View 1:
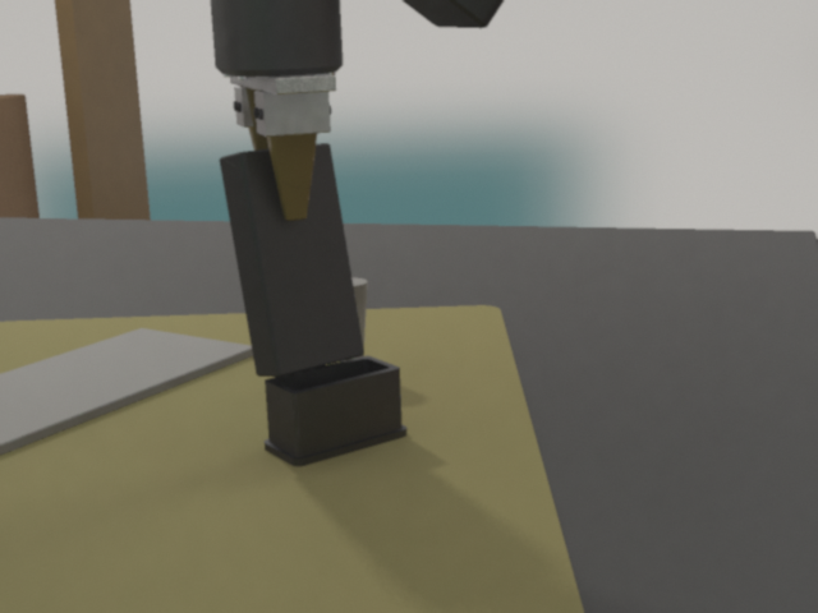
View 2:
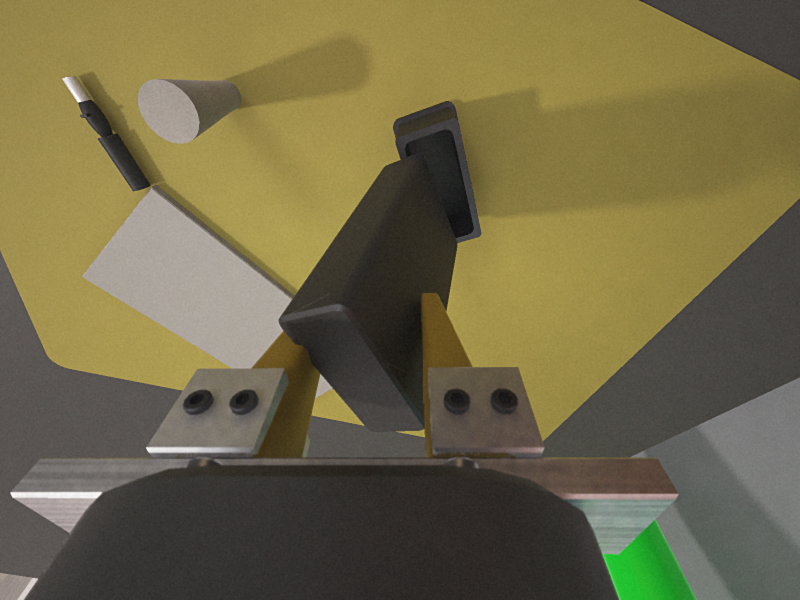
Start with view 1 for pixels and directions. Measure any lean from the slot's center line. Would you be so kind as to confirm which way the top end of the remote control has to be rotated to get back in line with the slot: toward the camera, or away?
Toward
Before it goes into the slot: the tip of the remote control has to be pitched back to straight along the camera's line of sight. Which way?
Away from the lens
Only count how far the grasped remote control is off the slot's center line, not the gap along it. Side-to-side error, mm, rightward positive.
-8.8 mm
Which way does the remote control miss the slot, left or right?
left
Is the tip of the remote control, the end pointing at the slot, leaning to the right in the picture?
Yes
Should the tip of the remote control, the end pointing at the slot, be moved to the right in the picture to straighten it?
No
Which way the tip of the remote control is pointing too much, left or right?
It points too much to the right.
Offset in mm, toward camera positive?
-6.5 mm
